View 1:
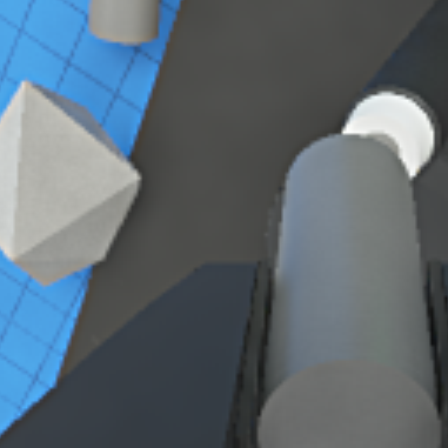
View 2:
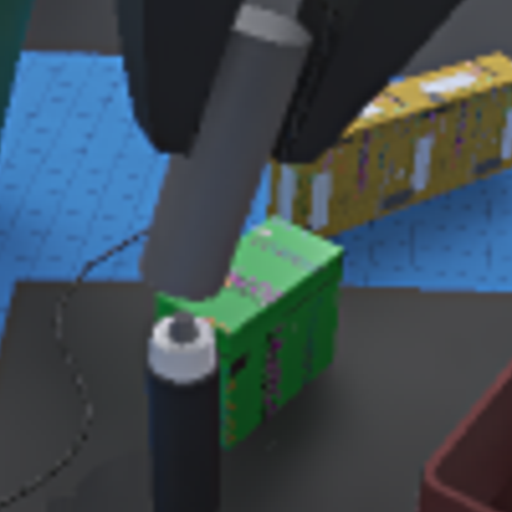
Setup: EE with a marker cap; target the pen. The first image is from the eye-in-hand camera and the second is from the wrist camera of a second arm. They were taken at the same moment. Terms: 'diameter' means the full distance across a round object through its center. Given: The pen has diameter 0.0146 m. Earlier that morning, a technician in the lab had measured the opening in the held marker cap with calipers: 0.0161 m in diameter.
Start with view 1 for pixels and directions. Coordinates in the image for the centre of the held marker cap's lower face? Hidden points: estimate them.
(348, 191)

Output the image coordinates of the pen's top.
(370, 165)

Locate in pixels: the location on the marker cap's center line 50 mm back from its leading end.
(349, 391)

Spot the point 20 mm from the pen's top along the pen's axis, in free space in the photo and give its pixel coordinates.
(331, 221)

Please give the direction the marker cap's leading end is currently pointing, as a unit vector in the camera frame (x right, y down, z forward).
[0.00, -0.47, 0.88]

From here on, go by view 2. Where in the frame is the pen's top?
(182, 316)

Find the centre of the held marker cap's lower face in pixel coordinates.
(180, 276)

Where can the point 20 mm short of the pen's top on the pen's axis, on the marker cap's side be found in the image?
(181, 240)

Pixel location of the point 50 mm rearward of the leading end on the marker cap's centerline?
(251, 59)

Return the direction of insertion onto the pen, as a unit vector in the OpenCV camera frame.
[-0.03, 0.66, 0.75]

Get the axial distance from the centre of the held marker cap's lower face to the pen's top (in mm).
10.5 mm

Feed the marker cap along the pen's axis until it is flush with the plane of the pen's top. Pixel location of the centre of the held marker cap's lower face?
(180, 315)

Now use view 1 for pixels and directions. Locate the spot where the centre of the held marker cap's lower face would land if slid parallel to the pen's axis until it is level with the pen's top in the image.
(368, 163)

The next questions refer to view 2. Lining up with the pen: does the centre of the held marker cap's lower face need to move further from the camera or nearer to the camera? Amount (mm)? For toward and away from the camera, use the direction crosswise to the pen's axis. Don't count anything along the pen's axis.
Nearer, 0.2 mm

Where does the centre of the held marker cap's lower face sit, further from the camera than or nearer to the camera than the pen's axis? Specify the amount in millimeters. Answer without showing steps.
Further, 0.2 mm

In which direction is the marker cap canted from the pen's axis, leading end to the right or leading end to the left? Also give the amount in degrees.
Left, 16°

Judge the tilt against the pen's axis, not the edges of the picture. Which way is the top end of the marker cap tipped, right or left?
It's tipped right.

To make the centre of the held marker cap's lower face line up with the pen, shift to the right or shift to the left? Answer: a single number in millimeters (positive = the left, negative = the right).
-0.4

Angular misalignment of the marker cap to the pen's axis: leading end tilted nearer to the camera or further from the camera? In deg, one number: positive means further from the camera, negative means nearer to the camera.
-6

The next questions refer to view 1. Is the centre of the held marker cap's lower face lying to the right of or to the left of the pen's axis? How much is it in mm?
Left, 0.3 mm
